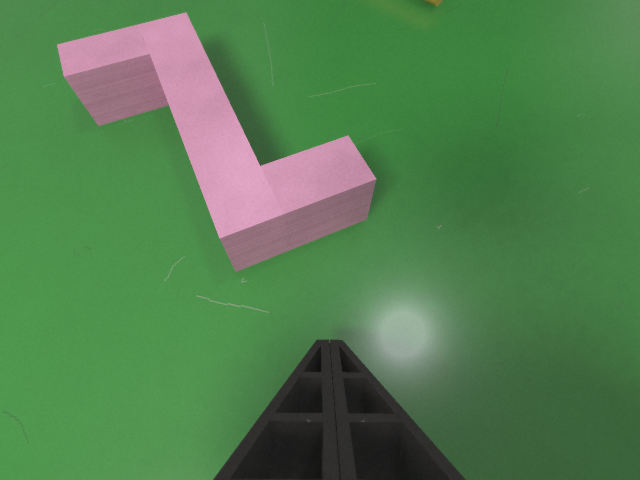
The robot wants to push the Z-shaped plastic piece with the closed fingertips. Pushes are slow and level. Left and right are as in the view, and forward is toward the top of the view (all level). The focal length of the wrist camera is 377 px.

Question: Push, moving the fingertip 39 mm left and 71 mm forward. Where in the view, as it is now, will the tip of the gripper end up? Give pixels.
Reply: (236, 185)

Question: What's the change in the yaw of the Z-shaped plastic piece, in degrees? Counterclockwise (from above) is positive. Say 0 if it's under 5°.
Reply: 0

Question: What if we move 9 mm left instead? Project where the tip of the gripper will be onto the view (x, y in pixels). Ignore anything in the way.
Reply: (303, 354)
